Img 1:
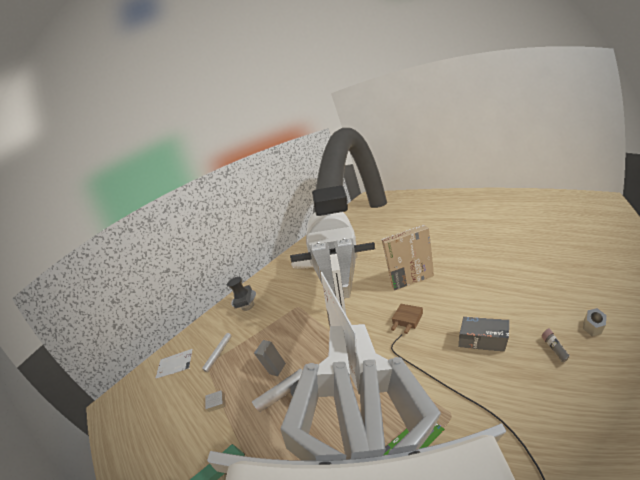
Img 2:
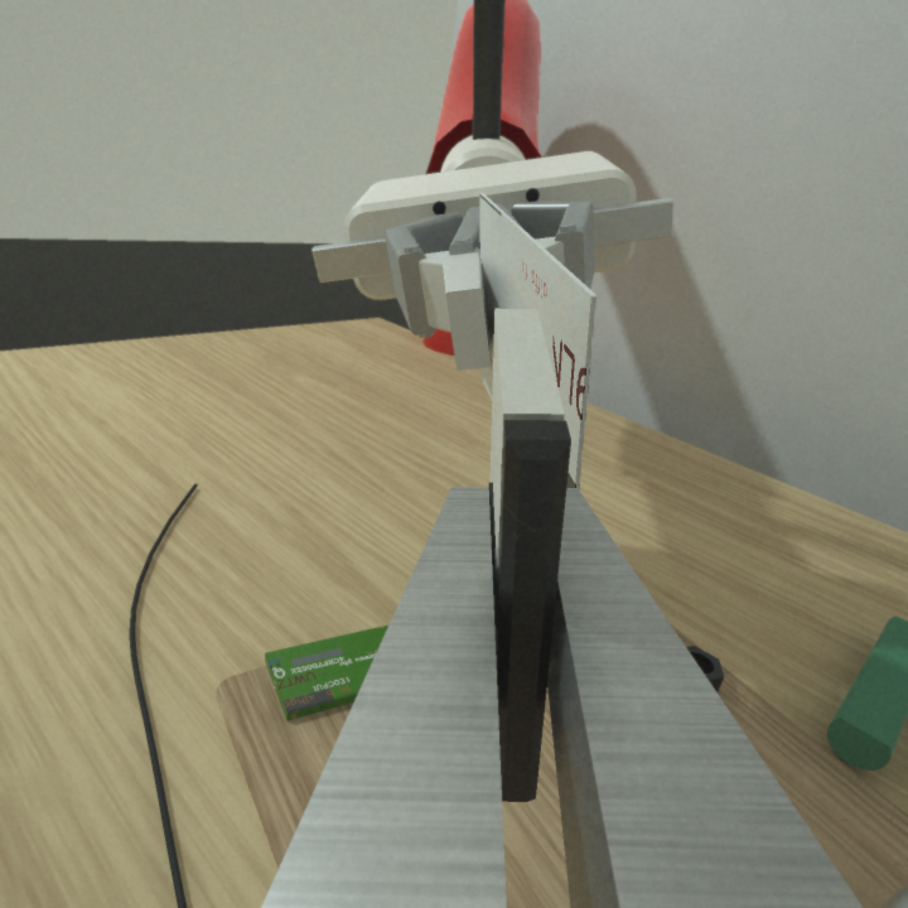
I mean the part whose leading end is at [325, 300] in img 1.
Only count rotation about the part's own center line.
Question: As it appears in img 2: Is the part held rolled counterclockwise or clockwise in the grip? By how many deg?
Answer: Clockwise, 6°
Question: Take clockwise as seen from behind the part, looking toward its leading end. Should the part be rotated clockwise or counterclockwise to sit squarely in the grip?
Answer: Clockwise
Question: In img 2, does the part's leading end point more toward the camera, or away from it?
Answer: Toward
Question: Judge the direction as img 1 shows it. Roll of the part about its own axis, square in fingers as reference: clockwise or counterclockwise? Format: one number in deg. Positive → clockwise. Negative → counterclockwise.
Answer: -6
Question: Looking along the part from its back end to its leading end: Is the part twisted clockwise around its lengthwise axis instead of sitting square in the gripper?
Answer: No
